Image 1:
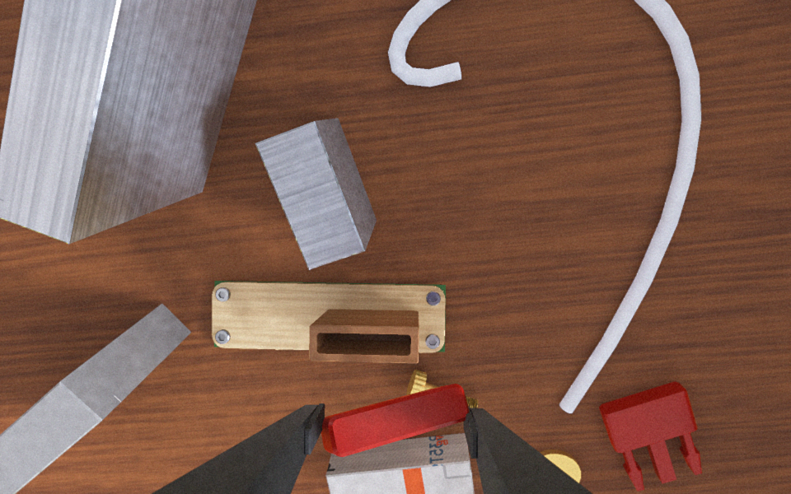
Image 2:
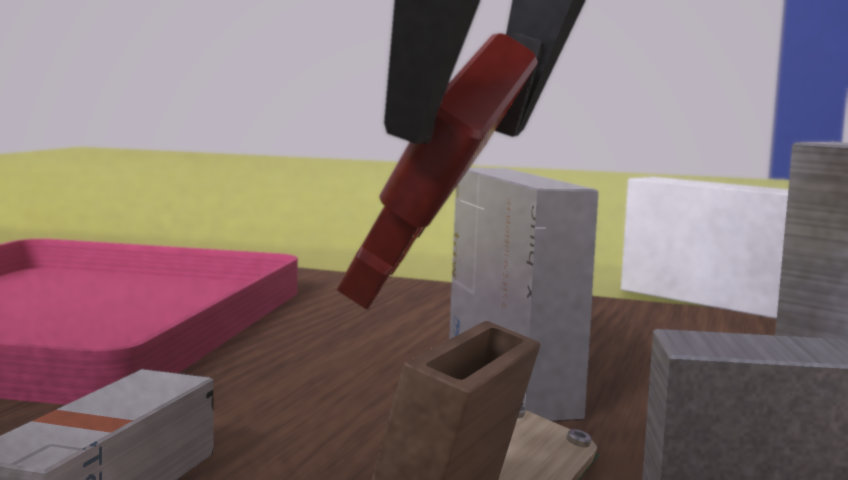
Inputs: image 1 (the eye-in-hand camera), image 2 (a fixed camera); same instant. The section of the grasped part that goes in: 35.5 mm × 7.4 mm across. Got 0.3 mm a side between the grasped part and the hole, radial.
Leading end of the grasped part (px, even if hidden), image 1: (368, 419)
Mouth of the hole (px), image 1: (363, 344)
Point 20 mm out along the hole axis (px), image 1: (357, 357)
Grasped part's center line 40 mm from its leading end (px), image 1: (395, 418)
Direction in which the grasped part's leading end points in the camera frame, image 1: [-0.25, 0.34, 0.91]
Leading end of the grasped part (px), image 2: (382, 258)
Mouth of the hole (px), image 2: (478, 351)
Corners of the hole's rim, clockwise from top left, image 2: (423, 364), (492, 326), (525, 340), (461, 381)
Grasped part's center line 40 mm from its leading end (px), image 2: (470, 111)
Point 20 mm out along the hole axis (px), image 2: (505, 260)
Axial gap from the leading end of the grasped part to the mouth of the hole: 11.9 mm
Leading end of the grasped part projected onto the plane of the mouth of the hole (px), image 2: (368, 311)
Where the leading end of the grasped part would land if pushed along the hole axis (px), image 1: (371, 407)
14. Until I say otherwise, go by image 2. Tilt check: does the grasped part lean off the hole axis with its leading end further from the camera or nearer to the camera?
Further
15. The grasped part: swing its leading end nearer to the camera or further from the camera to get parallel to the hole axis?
Nearer
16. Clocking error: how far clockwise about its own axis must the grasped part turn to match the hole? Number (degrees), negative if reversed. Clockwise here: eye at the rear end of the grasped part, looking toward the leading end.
12.9
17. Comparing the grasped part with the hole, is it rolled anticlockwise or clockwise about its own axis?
Anticlockwise
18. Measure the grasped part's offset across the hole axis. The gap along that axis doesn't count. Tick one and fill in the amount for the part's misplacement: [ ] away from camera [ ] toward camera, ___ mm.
Away from camera, 5.7 mm
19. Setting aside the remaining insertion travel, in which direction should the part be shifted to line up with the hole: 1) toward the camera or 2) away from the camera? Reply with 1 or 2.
1
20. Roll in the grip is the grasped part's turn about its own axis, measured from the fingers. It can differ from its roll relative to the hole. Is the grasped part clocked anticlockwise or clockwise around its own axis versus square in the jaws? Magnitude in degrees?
Anticlockwise, 15.7 degrees
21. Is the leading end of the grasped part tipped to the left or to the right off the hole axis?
Left
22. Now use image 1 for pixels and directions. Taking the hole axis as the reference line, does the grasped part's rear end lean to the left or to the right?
Right
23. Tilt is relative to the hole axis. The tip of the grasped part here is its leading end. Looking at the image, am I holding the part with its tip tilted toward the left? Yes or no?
Yes
